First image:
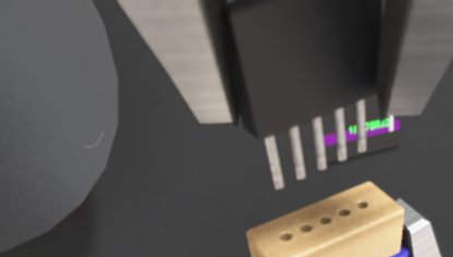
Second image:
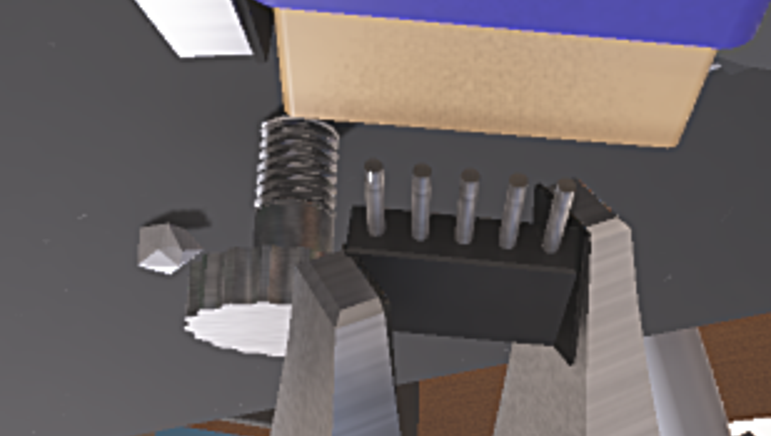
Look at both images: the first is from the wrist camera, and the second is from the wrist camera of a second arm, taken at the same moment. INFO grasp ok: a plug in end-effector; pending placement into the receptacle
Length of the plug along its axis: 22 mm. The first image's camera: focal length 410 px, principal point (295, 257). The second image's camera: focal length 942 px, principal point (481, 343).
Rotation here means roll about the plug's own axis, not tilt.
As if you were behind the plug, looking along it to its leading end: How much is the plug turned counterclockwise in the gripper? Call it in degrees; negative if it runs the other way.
30
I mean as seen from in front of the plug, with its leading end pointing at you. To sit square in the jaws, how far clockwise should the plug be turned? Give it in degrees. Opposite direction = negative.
-30
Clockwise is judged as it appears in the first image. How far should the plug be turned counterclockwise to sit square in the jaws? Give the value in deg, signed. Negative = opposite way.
-30
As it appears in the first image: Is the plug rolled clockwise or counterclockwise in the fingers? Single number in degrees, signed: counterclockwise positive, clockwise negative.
30
